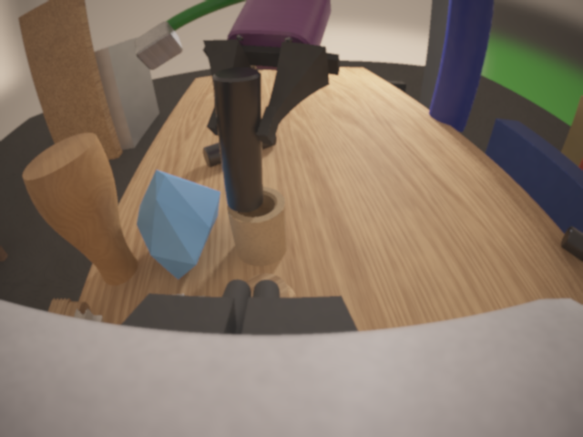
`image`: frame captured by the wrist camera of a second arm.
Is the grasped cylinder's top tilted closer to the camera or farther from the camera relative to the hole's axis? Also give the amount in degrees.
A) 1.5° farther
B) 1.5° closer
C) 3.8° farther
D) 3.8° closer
D

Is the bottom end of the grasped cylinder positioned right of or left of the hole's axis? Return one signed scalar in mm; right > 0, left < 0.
-7.6

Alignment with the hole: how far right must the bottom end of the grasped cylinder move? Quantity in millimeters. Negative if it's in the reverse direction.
7.6

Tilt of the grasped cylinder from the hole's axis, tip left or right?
left
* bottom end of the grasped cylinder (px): (245, 201)
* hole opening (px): (255, 203)
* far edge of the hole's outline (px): (253, 192)
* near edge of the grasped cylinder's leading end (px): (246, 212)
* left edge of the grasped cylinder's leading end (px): (229, 203)
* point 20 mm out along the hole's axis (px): (252, 180)
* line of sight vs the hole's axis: 52.3°
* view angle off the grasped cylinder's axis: 49.1°
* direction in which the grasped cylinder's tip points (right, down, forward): [-0.04, 0.71, 0.70]
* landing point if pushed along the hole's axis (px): (245, 204)
